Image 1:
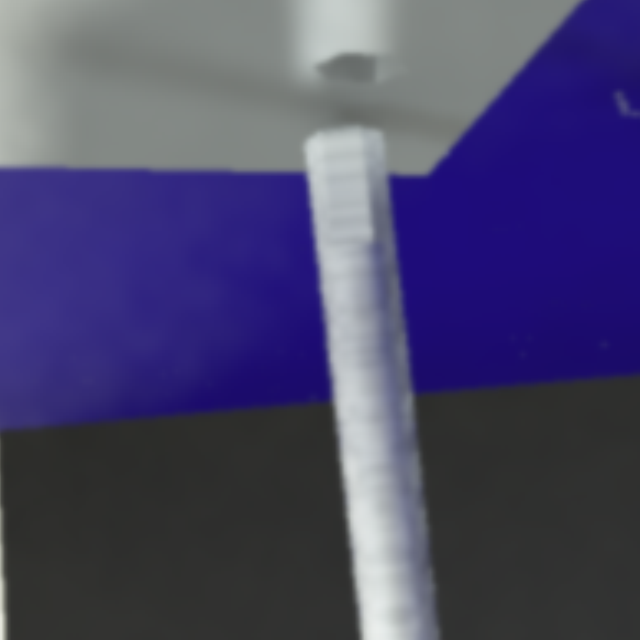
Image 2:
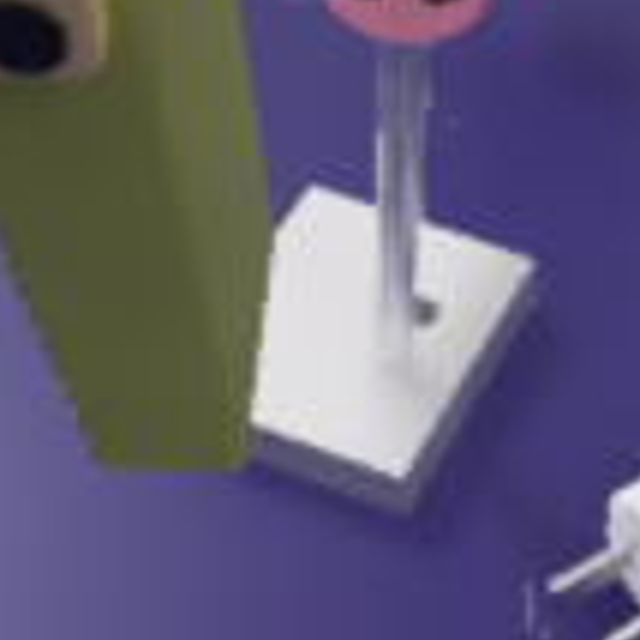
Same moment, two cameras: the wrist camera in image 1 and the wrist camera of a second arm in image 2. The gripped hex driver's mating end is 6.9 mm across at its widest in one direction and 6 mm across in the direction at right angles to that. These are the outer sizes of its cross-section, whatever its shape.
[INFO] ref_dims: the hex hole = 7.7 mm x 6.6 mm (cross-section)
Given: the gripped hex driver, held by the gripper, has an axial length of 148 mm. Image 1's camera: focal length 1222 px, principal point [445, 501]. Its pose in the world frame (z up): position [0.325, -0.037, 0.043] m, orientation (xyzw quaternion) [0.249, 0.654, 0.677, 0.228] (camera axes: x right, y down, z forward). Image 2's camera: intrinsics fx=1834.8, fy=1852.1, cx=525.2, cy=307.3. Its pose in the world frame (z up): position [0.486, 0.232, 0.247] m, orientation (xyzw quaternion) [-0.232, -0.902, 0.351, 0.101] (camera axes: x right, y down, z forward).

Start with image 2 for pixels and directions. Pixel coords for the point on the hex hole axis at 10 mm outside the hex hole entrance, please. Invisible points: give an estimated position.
[419, 271]

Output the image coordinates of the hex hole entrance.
[420, 311]

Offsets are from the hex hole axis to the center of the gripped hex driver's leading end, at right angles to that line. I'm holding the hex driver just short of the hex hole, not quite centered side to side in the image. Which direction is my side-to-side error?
Leftward.

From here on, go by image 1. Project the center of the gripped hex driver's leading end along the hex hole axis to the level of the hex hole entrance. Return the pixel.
[342, 109]

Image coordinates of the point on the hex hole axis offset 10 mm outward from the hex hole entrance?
[365, 194]

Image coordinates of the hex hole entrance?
[360, 68]

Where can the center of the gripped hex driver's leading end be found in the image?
[343, 134]

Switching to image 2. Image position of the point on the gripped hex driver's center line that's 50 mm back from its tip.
[401, 140]

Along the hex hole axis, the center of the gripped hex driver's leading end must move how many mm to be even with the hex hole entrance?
2.2 mm

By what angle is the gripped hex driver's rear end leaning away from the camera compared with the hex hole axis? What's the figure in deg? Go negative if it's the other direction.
-4.0

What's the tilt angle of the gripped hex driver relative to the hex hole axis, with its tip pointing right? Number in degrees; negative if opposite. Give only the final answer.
-3.2

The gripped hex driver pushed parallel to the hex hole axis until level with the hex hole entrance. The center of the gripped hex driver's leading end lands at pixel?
[393, 355]

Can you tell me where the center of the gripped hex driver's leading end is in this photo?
[393, 347]

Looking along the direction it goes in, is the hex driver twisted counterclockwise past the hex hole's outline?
Yes.

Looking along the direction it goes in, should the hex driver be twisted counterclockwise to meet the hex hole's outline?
No.

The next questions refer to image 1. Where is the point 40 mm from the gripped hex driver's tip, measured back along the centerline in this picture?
[394, 582]

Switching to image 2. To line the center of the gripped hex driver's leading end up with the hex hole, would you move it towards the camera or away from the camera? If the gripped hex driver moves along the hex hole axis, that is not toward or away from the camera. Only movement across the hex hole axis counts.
Away

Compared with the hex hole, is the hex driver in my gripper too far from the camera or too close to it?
It's too close to the camera.
